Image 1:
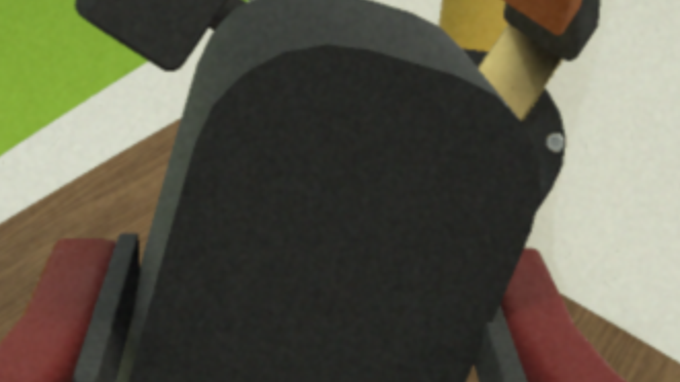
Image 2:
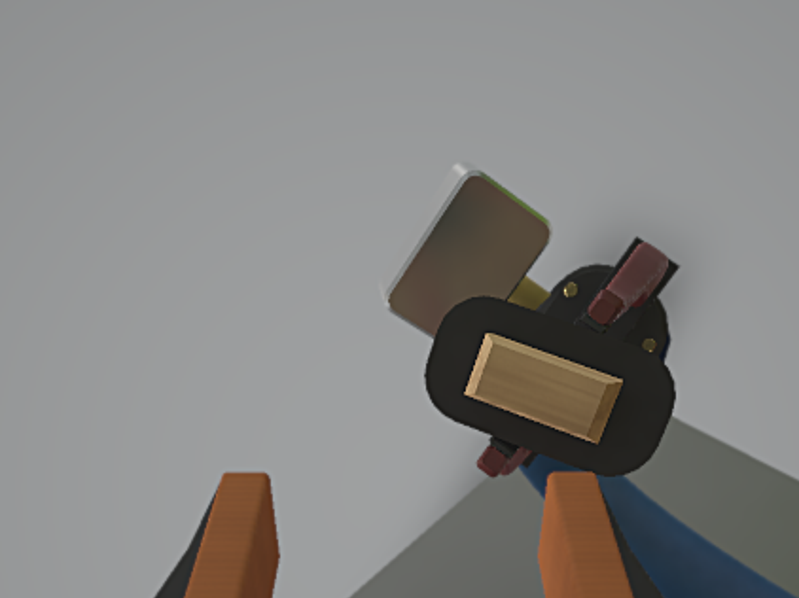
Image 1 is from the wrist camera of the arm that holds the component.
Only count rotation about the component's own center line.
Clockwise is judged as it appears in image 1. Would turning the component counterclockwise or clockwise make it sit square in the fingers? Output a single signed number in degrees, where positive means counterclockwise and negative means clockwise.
15.8
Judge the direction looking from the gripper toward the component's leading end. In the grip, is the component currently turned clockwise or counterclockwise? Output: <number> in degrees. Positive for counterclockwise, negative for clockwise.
-15.8
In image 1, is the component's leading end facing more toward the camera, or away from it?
away
